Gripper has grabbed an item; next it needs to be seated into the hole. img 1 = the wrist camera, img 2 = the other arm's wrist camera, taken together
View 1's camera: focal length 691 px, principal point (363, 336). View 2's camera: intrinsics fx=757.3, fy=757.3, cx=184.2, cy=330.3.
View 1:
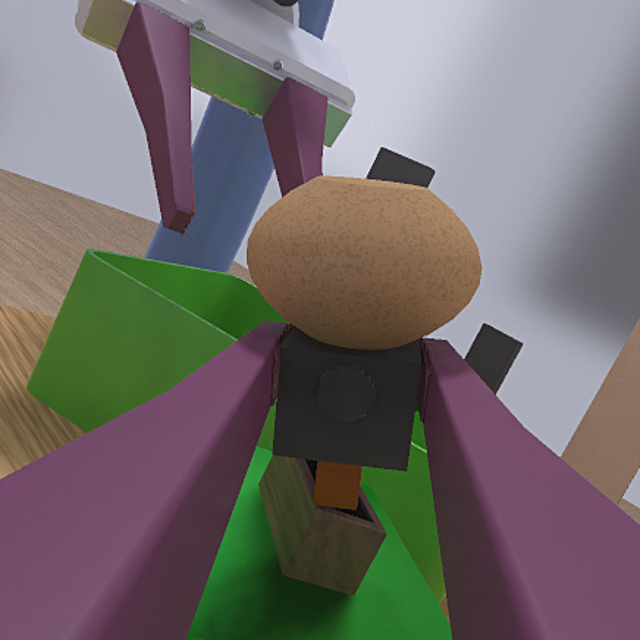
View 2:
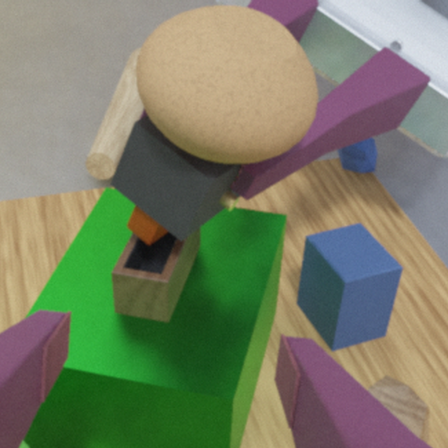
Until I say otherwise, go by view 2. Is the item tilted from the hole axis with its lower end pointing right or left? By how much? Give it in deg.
21 degrees left
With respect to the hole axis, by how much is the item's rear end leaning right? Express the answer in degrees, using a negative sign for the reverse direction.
+21
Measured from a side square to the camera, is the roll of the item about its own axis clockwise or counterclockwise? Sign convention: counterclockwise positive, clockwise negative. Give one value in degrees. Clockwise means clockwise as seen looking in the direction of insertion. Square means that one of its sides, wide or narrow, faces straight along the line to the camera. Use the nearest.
-19
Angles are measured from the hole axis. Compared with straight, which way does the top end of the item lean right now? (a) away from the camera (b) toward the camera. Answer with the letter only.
b
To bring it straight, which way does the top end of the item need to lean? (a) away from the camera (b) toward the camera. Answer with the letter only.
a
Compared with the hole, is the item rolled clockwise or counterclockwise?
clockwise
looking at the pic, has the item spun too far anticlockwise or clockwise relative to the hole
clockwise
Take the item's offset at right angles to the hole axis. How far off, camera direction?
5.0 mm too far from the camera.
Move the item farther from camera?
No
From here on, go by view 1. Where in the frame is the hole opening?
(331, 476)
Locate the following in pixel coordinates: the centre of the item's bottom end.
(341, 474)
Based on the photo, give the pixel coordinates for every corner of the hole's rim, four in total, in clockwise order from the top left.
(297, 439), (335, 453), (371, 521), (326, 506)
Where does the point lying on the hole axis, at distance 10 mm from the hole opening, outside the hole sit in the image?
(351, 438)
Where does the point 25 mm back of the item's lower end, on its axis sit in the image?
(353, 363)
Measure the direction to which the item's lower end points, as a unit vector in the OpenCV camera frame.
[-0.11, 0.96, 0.26]
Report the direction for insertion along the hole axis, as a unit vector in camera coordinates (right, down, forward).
[-0.45, 0.88, 0.13]
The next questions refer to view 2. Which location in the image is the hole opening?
(158, 237)
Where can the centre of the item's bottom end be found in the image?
(165, 217)
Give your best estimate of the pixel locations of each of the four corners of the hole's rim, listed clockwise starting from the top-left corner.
(156, 204), (189, 209), (160, 273), (124, 267)
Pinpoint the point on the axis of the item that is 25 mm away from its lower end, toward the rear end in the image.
(197, 151)
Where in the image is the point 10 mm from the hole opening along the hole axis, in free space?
(157, 208)
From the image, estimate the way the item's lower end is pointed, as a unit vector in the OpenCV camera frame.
[-0.36, 0.61, 0.70]
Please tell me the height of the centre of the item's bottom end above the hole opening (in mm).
3.4
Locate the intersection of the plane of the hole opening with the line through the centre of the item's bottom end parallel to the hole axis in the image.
(165, 226)
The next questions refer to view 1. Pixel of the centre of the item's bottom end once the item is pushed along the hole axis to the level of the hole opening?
(334, 487)
